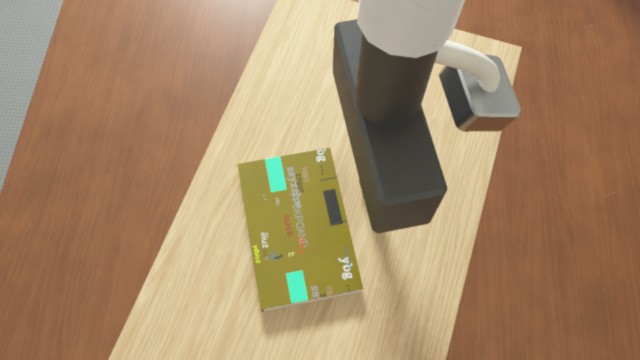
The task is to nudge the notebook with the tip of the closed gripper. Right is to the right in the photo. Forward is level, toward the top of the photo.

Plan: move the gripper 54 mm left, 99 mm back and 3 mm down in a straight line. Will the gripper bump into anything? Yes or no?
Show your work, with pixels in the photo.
Path of the gripper's tip: (368, 188) to (305, 304)
Height above the table: 6 mm to 4 mm
After 30 mm, a finger hits the notebook at (345, 216).
Answer: Yes
